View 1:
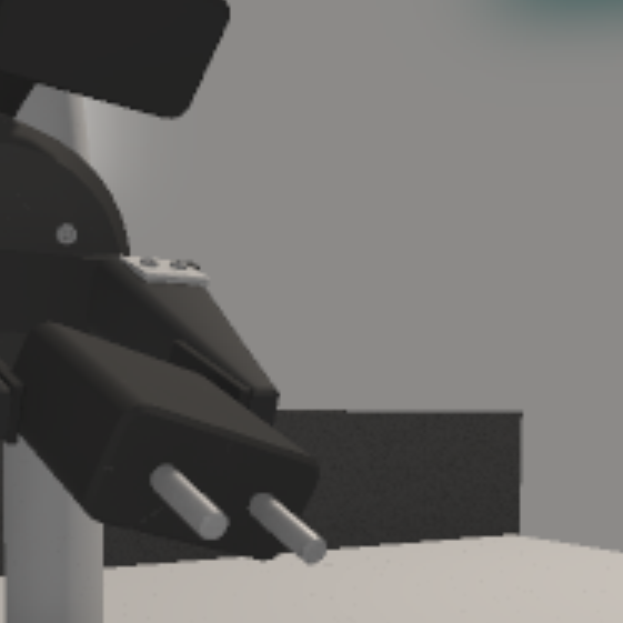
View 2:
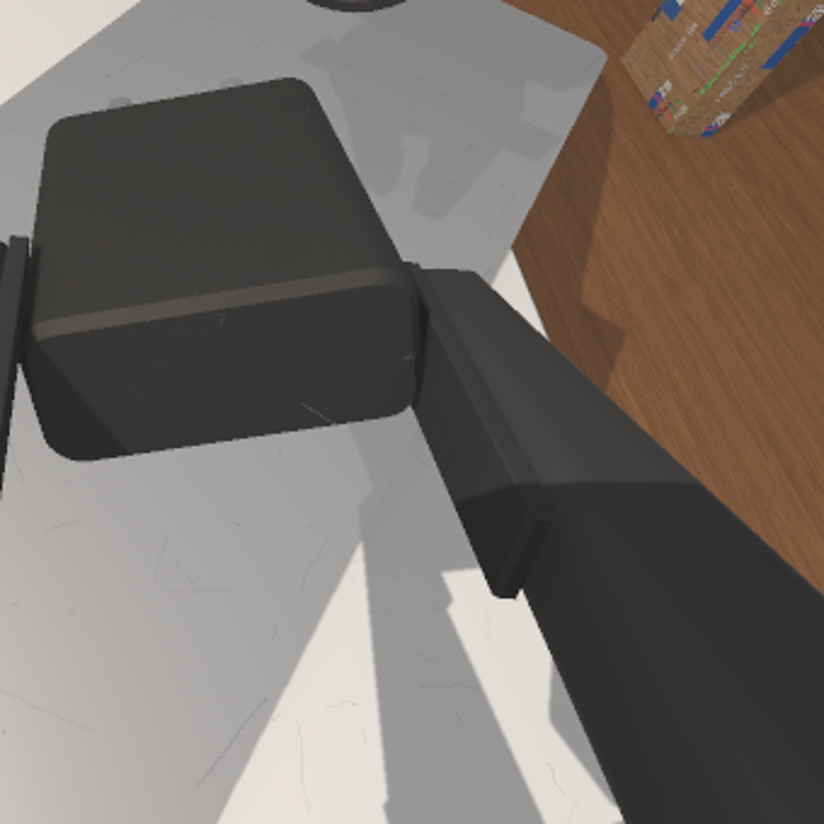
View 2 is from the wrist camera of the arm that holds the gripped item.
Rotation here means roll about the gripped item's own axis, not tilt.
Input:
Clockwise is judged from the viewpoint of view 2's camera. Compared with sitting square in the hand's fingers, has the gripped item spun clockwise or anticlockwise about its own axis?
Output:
anticlockwise
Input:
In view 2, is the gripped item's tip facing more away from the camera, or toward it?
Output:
away
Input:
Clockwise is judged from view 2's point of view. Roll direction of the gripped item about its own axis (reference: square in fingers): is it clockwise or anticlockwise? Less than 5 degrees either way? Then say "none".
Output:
anticlockwise
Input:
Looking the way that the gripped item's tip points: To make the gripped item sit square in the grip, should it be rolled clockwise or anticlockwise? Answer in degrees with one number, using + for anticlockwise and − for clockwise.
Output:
-16.2
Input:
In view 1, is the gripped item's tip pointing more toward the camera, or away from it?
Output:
toward
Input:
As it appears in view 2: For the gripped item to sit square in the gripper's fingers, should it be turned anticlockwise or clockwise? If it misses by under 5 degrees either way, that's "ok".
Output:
clockwise
